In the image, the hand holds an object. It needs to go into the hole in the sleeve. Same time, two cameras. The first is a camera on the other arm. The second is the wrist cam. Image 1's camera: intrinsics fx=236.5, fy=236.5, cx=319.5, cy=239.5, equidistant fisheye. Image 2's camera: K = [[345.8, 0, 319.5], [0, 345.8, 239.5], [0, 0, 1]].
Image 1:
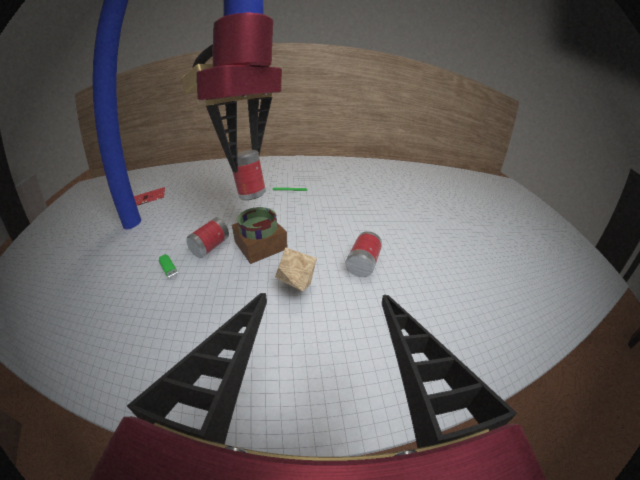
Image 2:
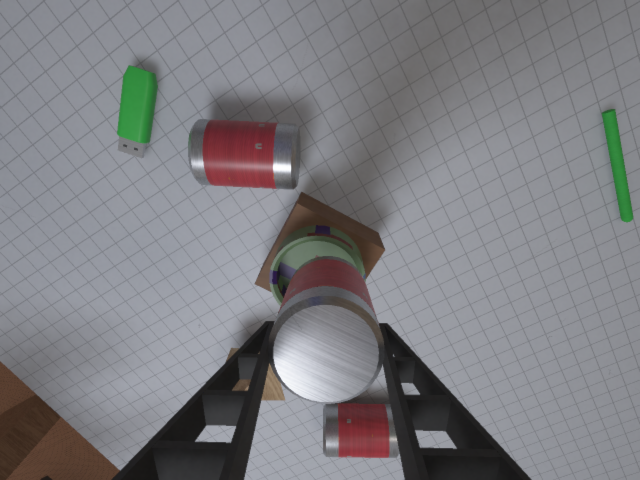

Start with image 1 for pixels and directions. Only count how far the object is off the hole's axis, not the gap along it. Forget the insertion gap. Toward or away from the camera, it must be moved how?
Toward the camera

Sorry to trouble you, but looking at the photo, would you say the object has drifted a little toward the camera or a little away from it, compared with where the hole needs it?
away

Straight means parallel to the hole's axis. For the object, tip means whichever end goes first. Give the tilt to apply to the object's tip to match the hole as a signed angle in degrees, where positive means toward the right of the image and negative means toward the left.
-8°

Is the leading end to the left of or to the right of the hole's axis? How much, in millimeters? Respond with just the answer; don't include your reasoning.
Left, 2.4 mm

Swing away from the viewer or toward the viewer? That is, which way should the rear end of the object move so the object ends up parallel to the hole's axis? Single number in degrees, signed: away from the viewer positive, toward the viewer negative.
-6

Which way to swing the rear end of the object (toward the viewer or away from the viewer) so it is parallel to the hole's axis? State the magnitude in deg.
Toward, 6°
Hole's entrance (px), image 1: (256, 216)
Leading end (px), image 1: (252, 195)
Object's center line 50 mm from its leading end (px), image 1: (244, 156)
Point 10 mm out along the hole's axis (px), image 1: (256, 209)
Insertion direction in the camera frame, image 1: [-0.06, 0.80, 0.60]
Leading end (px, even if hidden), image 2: (327, 292)
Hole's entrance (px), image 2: (317, 281)
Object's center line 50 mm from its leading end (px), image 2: (325, 348)
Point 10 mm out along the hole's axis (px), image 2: (316, 290)
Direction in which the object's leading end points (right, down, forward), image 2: [0.03, -0.18, 0.98]
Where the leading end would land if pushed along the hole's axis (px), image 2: (327, 267)
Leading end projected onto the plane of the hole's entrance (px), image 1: (254, 213)
